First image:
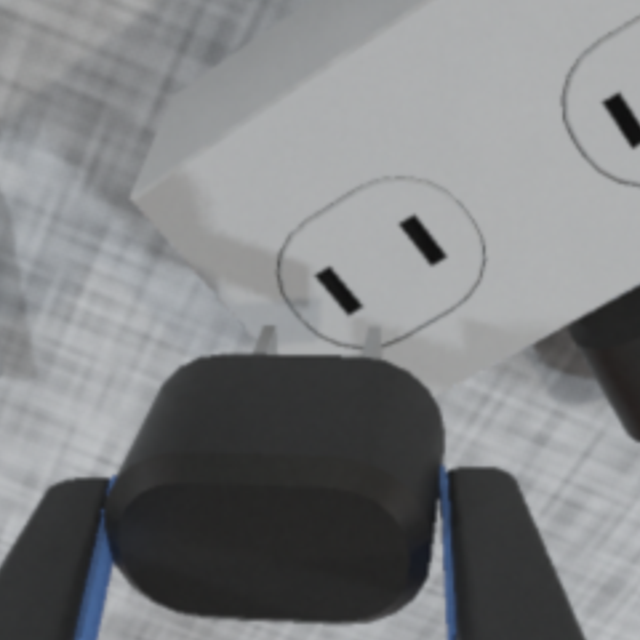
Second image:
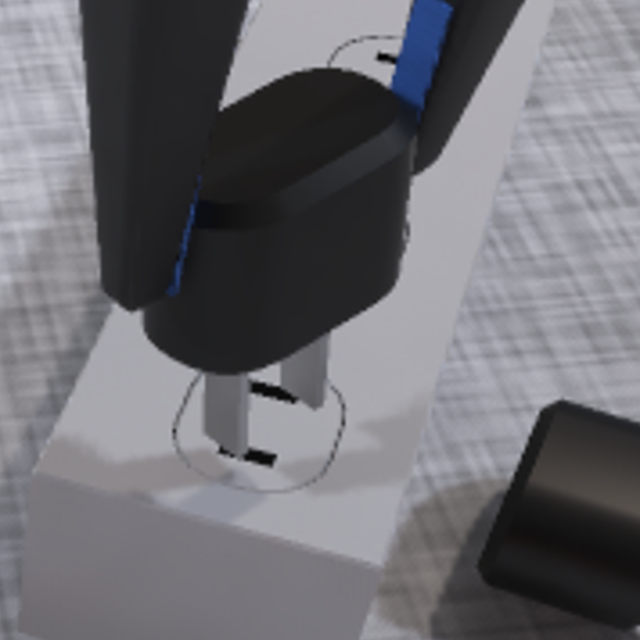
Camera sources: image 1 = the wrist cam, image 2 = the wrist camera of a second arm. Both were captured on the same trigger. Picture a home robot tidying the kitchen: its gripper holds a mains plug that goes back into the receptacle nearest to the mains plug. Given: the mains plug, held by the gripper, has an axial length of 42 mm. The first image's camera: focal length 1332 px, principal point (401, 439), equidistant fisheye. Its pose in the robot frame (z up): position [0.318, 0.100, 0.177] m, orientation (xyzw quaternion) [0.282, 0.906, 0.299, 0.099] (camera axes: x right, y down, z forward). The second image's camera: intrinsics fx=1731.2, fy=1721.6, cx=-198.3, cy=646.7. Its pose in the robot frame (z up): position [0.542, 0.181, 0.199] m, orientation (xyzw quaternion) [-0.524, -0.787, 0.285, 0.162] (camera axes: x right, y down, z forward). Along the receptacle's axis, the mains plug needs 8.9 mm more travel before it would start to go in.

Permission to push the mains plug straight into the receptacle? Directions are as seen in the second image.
No. Swing the mains plug's tail end 7 degrees right, pivoting on its tip. Turn it 33 degrees counterclockwise, as seen from its tail end. Move the mains plug 9.2 mm to the far side. Then guide it straight in.
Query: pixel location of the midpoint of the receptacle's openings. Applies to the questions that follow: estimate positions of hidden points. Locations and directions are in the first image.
(380, 266)
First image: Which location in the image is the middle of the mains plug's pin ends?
(323, 347)
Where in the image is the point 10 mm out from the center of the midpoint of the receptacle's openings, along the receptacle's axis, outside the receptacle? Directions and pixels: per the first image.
(378, 307)
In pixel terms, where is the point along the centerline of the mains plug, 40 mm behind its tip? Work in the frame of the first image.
(265, 540)
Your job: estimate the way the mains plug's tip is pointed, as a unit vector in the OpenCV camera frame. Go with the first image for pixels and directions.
[0.09, -0.52, 0.85]
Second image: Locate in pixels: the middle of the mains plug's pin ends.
(263, 421)
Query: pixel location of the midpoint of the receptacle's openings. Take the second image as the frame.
(259, 422)
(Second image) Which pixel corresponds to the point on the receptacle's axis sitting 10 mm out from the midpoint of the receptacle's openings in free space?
(272, 366)
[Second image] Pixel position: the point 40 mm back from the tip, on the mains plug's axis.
(277, 151)
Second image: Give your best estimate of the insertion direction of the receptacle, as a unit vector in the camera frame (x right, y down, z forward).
[0.04, 0.62, 0.79]
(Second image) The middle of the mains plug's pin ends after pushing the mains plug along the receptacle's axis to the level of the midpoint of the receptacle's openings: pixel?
(252, 470)
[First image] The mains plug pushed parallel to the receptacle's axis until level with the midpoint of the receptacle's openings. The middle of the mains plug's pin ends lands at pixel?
(328, 309)
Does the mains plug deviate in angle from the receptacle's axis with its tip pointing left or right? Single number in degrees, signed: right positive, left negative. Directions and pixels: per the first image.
5
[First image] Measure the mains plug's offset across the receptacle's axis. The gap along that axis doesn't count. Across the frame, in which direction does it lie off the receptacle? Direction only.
left
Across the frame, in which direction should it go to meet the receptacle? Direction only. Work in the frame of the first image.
right
